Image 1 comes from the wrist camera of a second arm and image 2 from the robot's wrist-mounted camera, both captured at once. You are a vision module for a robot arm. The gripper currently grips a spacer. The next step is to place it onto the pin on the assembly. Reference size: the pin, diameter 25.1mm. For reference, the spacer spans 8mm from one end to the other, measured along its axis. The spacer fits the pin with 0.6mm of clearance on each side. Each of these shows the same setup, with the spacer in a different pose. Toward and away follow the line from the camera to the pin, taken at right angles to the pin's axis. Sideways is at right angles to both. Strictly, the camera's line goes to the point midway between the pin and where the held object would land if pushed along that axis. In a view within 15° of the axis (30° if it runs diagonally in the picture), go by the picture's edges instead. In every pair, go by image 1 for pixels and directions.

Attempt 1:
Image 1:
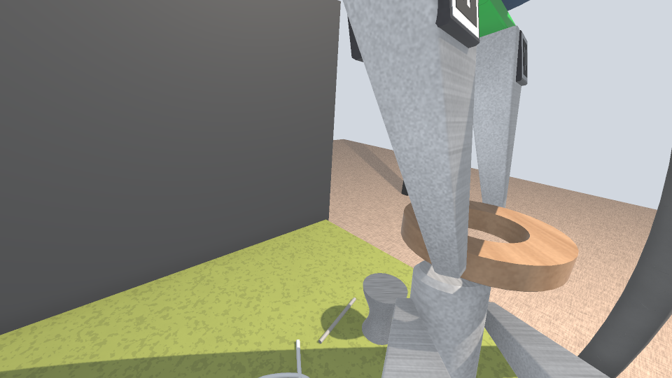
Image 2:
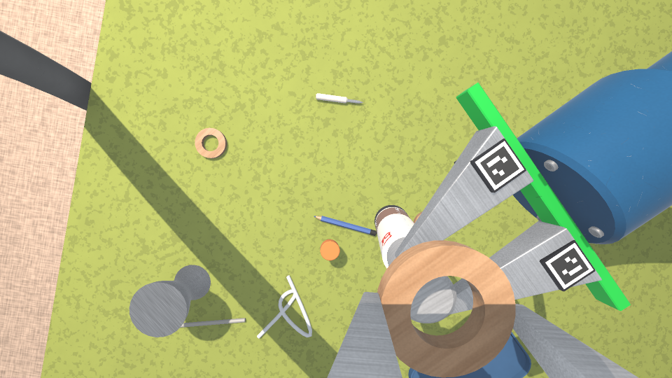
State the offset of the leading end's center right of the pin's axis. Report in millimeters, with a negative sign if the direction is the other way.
6

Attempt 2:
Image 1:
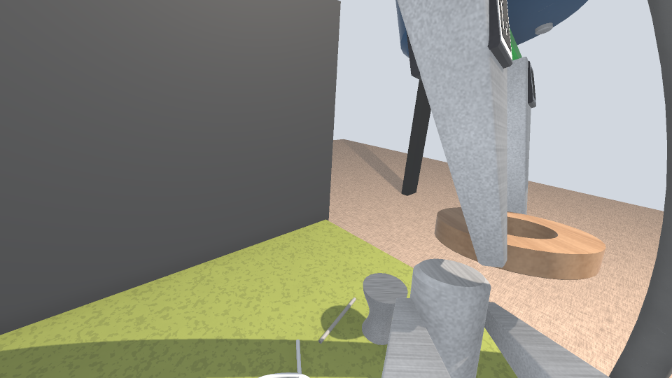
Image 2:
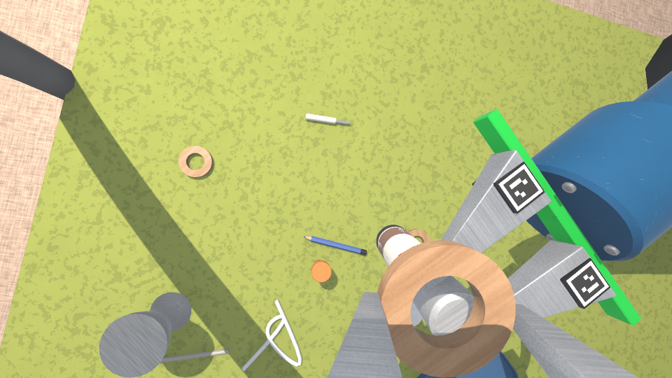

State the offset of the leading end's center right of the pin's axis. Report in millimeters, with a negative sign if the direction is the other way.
15
